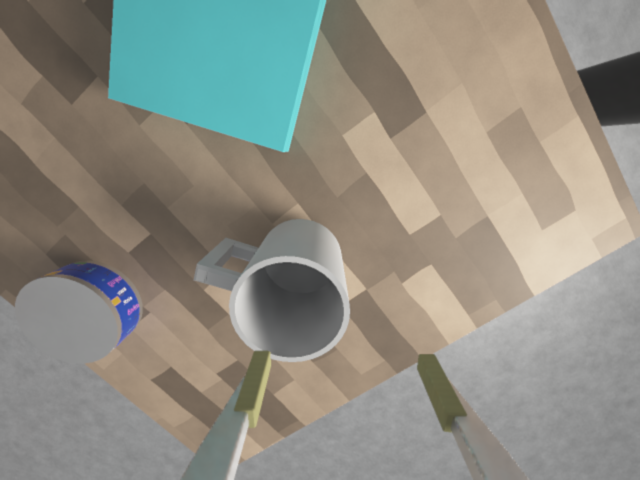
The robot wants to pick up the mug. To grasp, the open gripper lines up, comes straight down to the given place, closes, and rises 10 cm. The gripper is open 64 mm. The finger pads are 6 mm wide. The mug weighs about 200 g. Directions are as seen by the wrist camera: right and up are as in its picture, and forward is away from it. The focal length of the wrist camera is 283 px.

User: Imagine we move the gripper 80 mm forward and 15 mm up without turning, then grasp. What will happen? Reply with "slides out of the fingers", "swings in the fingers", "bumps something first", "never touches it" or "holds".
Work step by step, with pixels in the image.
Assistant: Open fingertips: [290, 291] and [379, 292]
Their height above the table: 56 mm
Way in: clear.
The fingers overlap it by 33 mm from their tips.
Width at the pads: 4 mm
Once gripped, the pads press on it head-on.
Weight: about 200 g
Center of mass: [289, 274], 41 mm horizontally from the middle of where it's gripped
The pads can hold that.
Answer: holds

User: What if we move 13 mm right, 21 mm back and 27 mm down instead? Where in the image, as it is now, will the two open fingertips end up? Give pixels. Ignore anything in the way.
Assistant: [296, 454] and [472, 459]

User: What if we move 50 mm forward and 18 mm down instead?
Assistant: [284, 354] and [389, 356]

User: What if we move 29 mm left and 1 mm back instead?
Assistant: [203, 358] and [350, 361]

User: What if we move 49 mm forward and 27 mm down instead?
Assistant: [284, 368] and [389, 371]

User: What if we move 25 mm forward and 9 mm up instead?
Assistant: [279, 321] and [400, 323]

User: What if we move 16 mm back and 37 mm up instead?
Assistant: [263, 278] and [431, 281]

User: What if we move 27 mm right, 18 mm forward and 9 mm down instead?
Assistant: [331, 361] and [459, 364]
